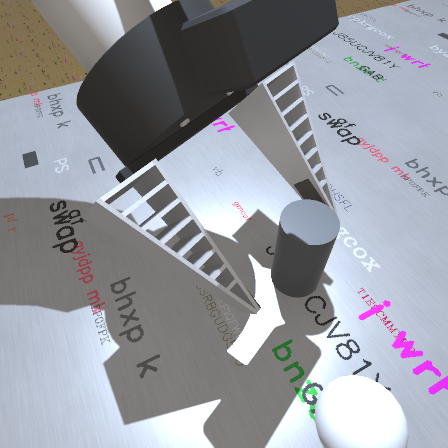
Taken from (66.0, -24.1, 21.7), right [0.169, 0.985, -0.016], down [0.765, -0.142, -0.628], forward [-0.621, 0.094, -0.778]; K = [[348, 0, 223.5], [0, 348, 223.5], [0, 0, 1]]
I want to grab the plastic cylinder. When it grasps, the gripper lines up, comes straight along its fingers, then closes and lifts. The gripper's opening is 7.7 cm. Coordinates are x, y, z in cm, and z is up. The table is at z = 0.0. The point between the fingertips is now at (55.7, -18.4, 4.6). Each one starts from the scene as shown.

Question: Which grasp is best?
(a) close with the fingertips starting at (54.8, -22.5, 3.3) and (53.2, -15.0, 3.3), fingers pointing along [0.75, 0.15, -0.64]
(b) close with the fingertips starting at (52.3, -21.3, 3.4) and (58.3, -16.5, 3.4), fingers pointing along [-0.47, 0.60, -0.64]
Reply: (a)

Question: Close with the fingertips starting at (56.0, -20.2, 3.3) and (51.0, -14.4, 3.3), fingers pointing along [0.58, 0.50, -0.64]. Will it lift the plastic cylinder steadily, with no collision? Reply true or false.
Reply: true

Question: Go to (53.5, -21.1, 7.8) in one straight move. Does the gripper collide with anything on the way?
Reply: No.

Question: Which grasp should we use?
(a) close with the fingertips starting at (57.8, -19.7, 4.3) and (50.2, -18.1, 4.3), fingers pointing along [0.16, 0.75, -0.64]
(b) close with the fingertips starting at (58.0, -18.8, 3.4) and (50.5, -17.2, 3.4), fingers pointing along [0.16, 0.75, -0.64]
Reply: (b)

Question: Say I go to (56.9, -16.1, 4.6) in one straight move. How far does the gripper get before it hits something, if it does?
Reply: All the way

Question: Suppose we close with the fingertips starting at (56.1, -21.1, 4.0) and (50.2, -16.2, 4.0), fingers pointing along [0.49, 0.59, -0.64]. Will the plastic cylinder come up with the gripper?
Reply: No

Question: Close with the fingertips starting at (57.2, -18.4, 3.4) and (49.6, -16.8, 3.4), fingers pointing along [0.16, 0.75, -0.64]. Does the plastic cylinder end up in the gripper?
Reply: Yes.

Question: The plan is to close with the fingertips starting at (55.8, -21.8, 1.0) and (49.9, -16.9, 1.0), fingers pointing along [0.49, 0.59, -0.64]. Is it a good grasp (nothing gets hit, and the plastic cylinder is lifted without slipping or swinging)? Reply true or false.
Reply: false

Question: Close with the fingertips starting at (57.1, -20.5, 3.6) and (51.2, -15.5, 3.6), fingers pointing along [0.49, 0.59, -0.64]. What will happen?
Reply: It's held firmly, and lifts cleanly.

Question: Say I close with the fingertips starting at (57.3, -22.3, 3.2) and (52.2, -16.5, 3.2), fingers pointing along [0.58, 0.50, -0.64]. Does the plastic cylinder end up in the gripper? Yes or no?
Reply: No

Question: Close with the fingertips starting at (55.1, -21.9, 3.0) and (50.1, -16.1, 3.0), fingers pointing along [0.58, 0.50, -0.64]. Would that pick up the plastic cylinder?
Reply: No.

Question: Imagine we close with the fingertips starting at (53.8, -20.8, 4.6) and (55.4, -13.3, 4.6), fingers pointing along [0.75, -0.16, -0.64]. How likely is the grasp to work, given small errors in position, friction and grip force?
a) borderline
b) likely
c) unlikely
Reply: b
